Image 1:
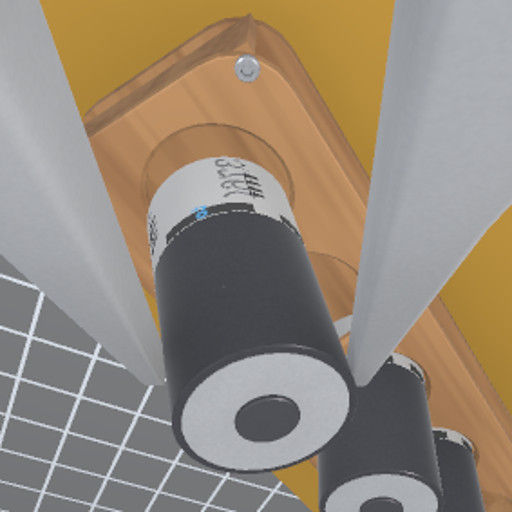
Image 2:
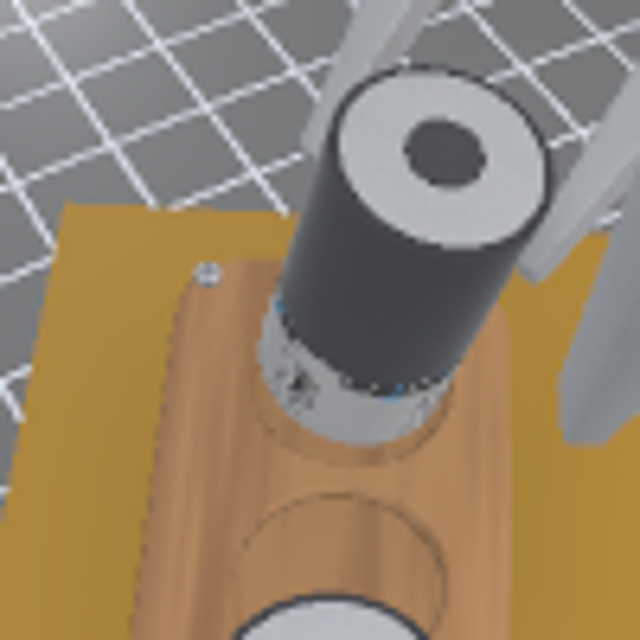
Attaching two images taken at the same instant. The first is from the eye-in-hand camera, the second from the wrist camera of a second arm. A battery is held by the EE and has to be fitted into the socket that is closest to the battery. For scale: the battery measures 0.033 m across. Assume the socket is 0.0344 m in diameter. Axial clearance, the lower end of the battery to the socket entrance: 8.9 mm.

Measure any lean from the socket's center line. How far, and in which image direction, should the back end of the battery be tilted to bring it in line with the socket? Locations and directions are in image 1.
12° to the left
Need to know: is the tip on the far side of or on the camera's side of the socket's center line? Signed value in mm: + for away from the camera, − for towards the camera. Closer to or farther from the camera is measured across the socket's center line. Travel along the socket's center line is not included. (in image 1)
1.0
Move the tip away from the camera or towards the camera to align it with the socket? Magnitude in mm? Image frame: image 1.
towards, 1.0 mm
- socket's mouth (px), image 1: (217, 196)
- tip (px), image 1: (219, 222)
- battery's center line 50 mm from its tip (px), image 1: (256, 372)
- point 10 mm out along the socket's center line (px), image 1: (214, 220)
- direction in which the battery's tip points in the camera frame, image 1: [-0.20, -0.71, 0.67]
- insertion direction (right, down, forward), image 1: [0.01, -0.73, 0.69]
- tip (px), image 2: (353, 358)
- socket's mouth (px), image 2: (350, 380)
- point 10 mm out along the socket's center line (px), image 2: (353, 347)
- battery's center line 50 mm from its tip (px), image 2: (424, 199)
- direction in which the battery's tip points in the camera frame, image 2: [-0.14, 0.41, 0.90]
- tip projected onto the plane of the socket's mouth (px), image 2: (351, 387)
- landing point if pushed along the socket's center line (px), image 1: (222, 201)
